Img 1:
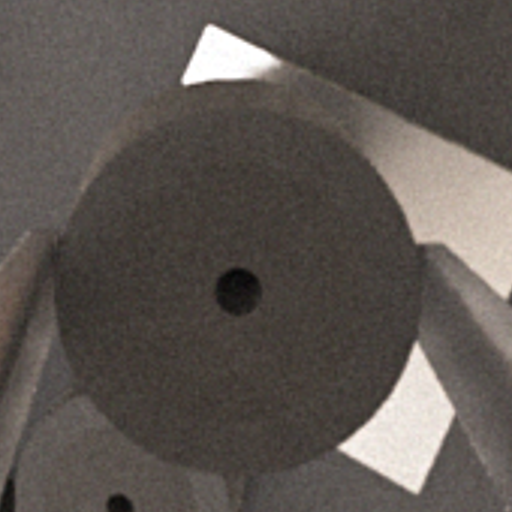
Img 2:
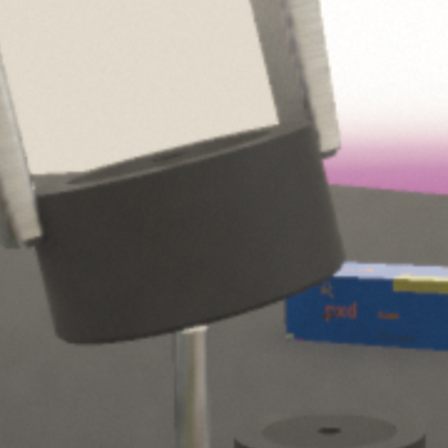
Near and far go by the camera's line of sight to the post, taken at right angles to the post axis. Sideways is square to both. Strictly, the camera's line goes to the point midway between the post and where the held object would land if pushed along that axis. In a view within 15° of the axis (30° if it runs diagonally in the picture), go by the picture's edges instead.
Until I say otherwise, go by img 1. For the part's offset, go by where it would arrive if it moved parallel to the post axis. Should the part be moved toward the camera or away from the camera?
away from the camera
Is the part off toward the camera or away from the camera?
toward the camera
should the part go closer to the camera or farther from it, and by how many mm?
farther from the camera, 9.2 mm
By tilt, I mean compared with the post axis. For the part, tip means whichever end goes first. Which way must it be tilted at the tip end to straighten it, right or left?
right
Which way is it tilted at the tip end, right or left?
left
